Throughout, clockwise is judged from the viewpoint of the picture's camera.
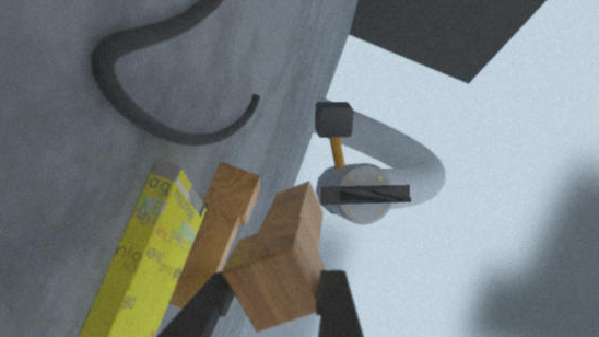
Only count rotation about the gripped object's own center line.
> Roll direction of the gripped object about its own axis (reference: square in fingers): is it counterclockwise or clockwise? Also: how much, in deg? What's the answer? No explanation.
Counterclockwise, 19.9°
